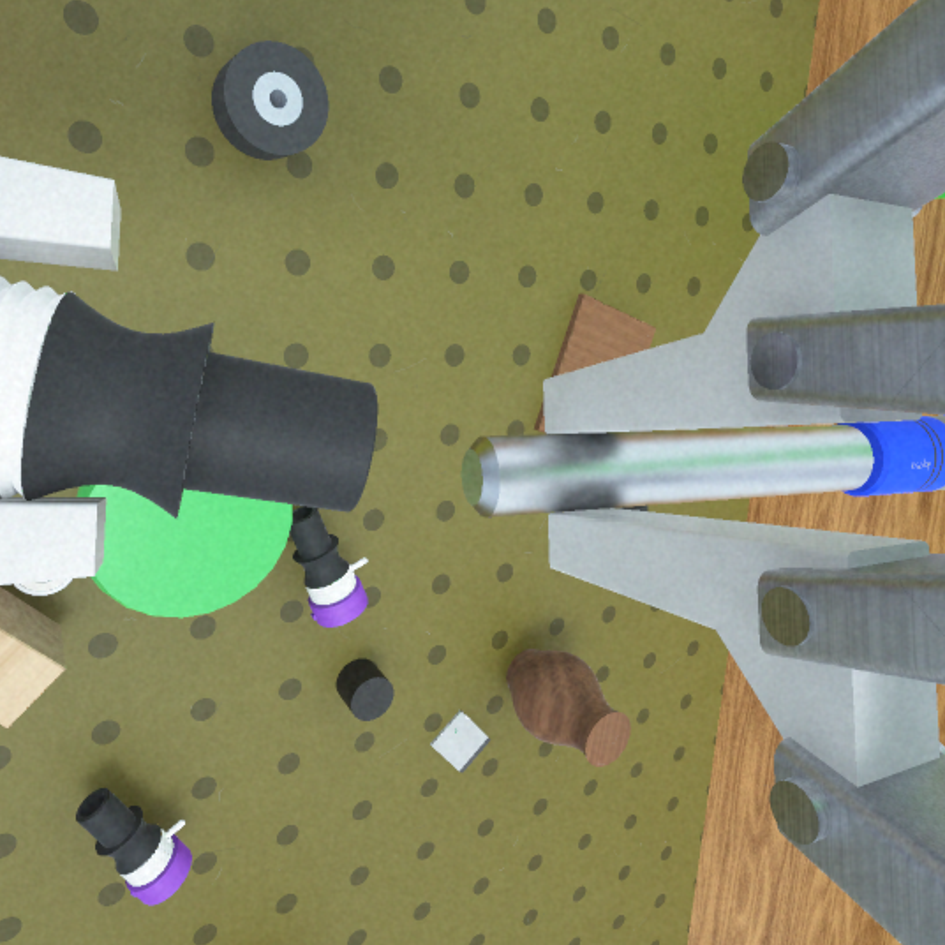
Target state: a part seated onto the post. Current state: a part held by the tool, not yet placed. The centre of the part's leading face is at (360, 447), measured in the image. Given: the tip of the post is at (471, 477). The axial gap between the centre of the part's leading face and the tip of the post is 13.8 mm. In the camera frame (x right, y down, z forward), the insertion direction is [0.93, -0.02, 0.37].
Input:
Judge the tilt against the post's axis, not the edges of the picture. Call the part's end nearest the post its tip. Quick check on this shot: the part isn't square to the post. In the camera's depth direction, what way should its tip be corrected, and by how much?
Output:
Away from the camera, 2°

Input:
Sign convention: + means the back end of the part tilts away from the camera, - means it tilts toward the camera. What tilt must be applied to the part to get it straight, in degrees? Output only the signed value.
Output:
-2

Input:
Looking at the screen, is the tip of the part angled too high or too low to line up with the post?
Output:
Too low

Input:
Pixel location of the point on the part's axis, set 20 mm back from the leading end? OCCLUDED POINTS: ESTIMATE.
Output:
(177, 416)

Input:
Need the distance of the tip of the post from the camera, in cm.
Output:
9.2 cm

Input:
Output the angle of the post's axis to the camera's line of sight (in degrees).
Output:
68

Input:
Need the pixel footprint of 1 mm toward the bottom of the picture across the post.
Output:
8.2

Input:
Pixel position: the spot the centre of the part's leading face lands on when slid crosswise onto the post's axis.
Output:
(361, 483)

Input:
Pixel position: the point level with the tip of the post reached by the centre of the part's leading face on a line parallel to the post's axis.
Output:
(471, 443)
